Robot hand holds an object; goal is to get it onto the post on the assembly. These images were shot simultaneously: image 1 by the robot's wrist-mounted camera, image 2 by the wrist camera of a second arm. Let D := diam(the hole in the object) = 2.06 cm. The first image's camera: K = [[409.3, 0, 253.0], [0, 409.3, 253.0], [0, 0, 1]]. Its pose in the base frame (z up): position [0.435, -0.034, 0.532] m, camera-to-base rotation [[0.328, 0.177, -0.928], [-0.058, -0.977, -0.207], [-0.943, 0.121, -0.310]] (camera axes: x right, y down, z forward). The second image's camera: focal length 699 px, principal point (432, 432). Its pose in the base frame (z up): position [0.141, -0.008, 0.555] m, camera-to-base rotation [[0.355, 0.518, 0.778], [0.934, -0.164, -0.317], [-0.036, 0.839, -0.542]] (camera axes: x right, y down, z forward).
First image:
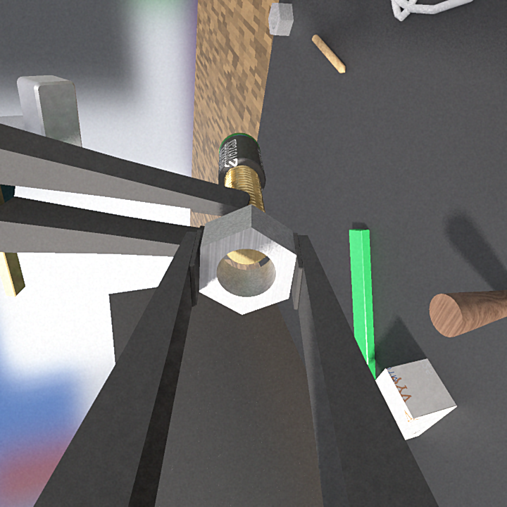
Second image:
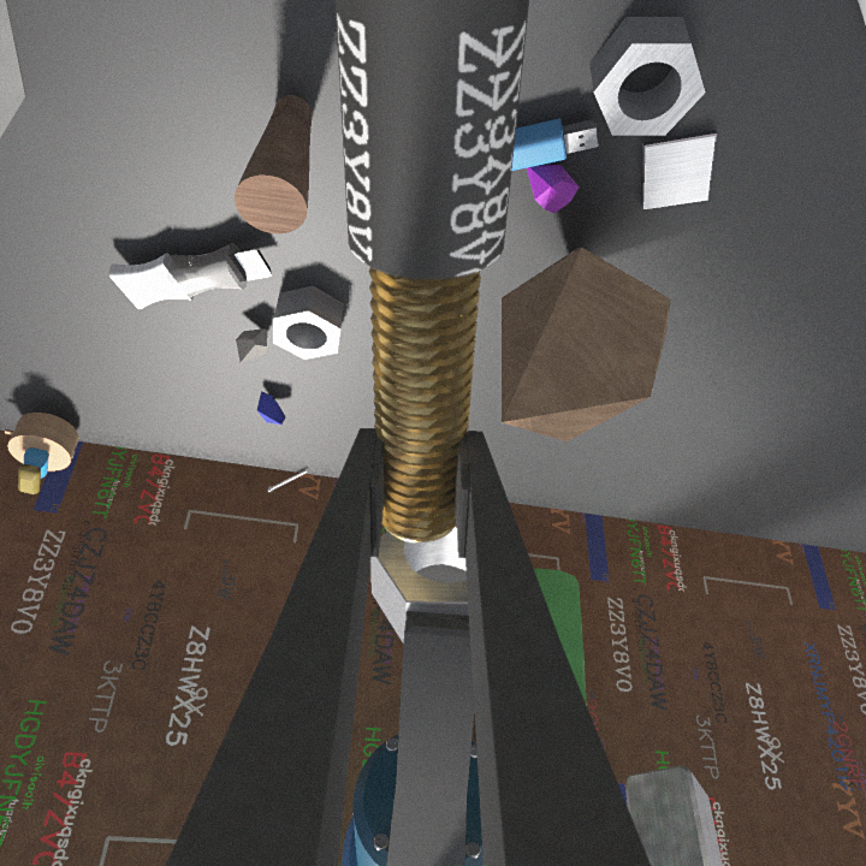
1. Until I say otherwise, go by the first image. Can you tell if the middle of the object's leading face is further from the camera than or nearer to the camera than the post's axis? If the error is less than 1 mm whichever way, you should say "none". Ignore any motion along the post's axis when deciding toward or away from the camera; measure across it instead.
nearer

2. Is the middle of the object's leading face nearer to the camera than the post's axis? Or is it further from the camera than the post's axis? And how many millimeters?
7 mm nearer
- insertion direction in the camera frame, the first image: [-0.06, -0.54, 0.84]
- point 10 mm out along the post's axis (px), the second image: (419, 540)
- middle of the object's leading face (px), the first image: (247, 247)
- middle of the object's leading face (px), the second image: (446, 549)
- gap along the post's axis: 12 mm

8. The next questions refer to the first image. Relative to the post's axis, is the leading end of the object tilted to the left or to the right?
right
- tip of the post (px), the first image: (247, 246)
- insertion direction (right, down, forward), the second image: [0.03, -0.75, -0.66]
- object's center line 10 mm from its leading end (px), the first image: (246, 262)
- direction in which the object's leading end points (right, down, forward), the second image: [0.04, -0.79, -0.62]
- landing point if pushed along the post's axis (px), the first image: (245, 232)
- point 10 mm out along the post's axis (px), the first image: (248, 259)
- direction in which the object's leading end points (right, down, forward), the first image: [0.00, -0.54, 0.84]
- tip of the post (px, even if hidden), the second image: (419, 512)
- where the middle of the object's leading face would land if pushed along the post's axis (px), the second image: (448, 516)

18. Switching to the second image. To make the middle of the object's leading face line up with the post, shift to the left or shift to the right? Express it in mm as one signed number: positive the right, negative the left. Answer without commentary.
-7

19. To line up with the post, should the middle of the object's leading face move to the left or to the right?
left
